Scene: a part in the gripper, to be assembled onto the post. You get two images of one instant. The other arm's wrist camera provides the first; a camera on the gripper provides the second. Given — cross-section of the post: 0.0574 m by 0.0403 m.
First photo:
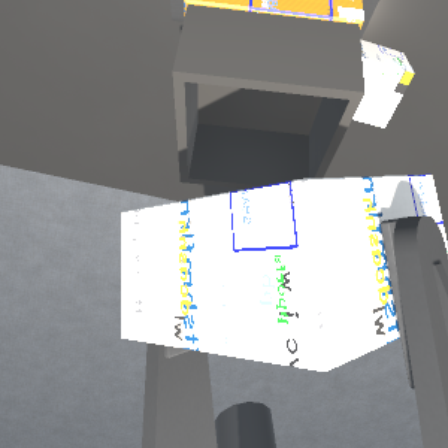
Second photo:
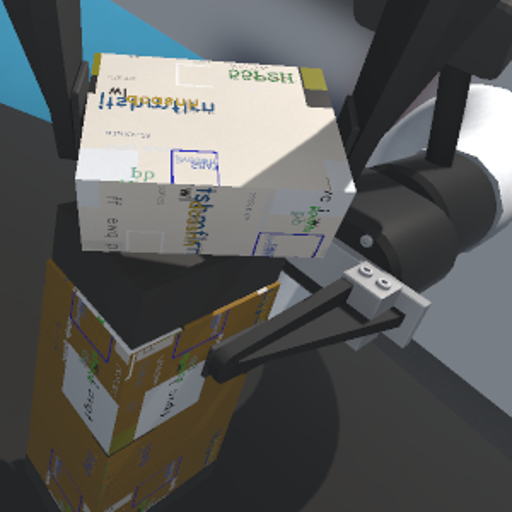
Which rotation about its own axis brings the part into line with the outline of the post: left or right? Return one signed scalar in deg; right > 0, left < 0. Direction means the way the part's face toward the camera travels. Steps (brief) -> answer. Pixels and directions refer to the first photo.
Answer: Across its leading end, its midline runs from (193, 198) to (328, 190)
Matched to the post, that would run from (175, 203) to (358, 184)
So it's rolled about 37° right
=> -37

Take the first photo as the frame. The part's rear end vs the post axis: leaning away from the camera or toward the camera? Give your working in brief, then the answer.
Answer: If it were straight, the part would be seen about 68° from end-on
It's seen about 87° from end-on
Its rear end leans 87 - 68 = 19° away from the camera, so its leading end points toward the camera
=> away

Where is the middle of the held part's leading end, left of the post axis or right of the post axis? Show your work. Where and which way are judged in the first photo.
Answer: Leading end at (269, 193), post at (256, 145)
Gap along the axis ≈ 12.5 mm
Pushed straight on, it lands at (272, 144)
Its miss has a component of 15.5 px right
Scale that way ≈ 3.96 px/mm
Offset = 15.5 / 3.96 = 3.9 mm
=> right

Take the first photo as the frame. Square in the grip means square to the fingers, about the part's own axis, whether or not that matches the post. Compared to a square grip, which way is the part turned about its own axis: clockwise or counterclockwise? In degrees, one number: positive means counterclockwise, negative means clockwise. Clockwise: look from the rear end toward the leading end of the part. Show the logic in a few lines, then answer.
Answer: Across its leading end, its midline runs from (193, 198) to (328, 190)
Square in the fingers, that would run from (200, 197) to (322, 190)
So it's rolled about 6° counterclockwise
=> +6

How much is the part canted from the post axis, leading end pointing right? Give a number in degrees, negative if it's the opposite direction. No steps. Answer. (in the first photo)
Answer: -10

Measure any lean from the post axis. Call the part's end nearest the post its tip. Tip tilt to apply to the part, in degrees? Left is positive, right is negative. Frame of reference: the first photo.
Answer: -10°
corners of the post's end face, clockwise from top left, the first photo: (172, 71), (365, 92), (314, 195), (180, 182)
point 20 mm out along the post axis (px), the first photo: (250, 226)
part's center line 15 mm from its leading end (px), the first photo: (276, 264)
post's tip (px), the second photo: (181, 219)
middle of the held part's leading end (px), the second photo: (202, 188)
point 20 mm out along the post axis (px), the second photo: (196, 159)
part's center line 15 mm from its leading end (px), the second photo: (208, 150)
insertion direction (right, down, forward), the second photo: [-0.22, 0.85, 0.48]
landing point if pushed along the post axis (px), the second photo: (192, 225)
